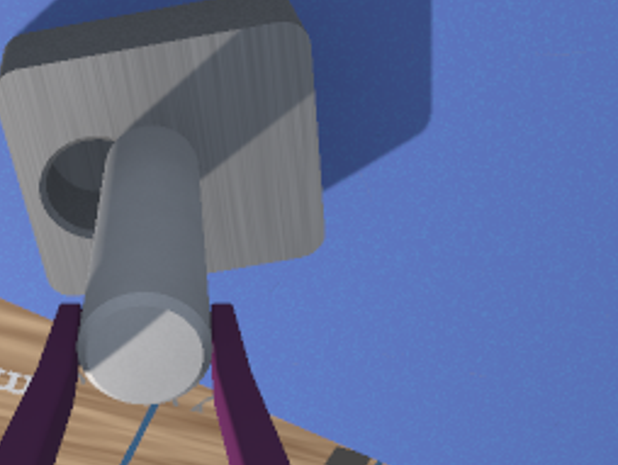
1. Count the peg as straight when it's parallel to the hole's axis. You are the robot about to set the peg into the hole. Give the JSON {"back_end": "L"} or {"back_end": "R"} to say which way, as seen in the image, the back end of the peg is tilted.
{"back_end": "L"}
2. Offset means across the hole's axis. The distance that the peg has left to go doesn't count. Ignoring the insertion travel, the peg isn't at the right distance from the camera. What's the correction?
Move it farther from the camera.
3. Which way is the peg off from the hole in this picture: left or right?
right
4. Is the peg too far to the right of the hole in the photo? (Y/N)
Y
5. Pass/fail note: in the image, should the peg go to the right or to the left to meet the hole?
To the left
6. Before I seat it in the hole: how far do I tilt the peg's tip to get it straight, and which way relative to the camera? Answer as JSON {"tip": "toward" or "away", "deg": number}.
{"tip": "toward", "deg": 6}
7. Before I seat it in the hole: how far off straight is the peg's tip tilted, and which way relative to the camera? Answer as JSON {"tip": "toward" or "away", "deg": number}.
{"tip": "away", "deg": 6}
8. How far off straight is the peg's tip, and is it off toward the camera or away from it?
6°, away from the camera
